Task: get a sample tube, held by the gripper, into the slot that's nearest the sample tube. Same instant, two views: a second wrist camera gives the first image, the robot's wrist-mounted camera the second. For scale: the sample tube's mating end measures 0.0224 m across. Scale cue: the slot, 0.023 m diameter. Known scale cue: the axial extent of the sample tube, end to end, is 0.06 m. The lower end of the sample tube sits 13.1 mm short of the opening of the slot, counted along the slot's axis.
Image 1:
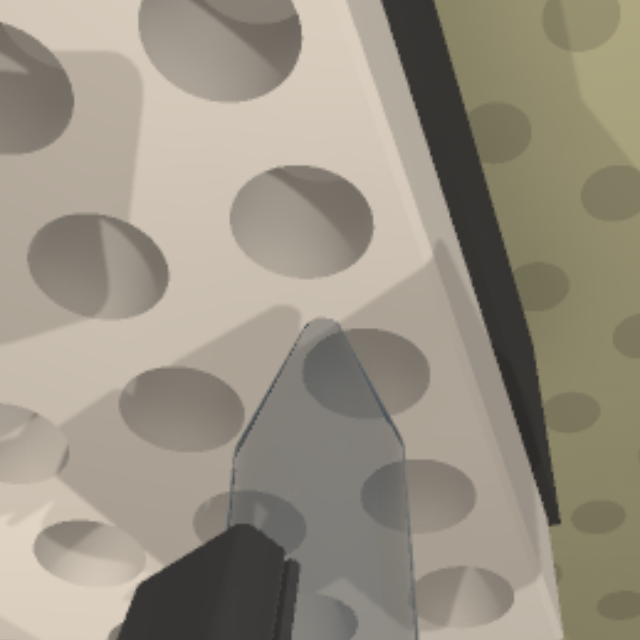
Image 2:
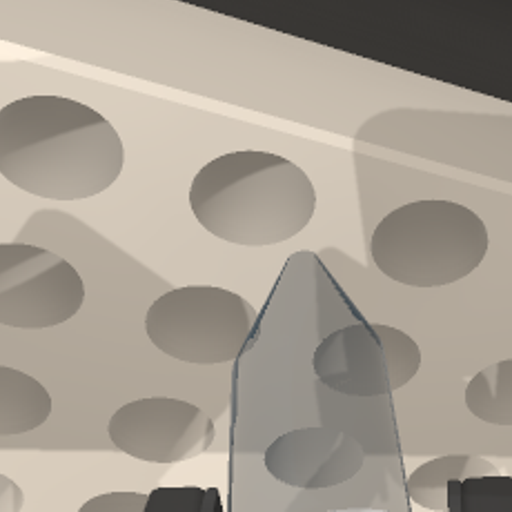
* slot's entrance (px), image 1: [302, 224]
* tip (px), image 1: [322, 329]
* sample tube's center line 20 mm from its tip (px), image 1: [320, 456]
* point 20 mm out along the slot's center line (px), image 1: [283, 317]
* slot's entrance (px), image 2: [253, 200]
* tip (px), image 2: [302, 262]
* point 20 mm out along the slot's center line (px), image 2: [235, 288]
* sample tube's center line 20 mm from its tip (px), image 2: [309, 366]
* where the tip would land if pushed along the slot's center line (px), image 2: [308, 207]
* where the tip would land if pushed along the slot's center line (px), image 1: [330, 269]
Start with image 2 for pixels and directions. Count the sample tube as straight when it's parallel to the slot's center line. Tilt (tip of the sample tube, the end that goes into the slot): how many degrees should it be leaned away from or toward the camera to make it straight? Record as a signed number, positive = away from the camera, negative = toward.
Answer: -1.7°
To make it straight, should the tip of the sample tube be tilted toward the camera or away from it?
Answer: The tip should be tilted 1.7° toward the camera.
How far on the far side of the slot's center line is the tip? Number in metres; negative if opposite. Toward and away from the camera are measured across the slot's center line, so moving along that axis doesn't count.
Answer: 0.0004
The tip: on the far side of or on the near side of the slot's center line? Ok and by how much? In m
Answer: far side, 0.0004 m
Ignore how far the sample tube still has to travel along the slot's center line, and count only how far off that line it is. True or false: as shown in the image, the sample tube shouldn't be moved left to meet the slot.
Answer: False
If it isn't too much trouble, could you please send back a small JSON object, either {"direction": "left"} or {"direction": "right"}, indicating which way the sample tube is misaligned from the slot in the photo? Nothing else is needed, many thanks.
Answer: {"direction": "right"}
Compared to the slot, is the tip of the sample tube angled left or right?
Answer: Left.
